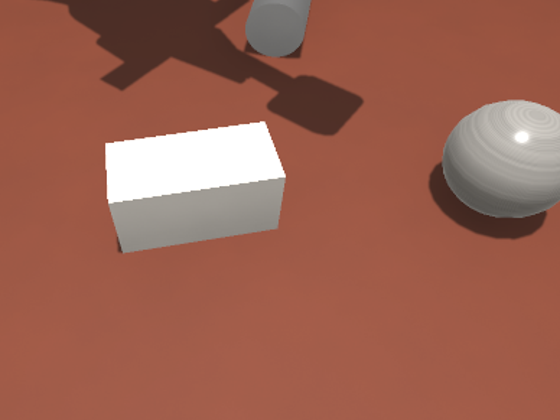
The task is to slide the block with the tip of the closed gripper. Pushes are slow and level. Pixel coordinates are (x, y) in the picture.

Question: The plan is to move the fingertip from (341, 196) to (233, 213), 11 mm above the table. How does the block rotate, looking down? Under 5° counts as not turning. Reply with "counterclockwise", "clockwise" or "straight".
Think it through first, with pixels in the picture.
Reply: In the picture, it goes mostly left.
The center of mass is at (193, 187). Projected to the push's height, it's at (194, 198).
The push's line passes below the center of mass.
Pushing left, below the center of mass, turns it clockwise.
Answer: clockwise
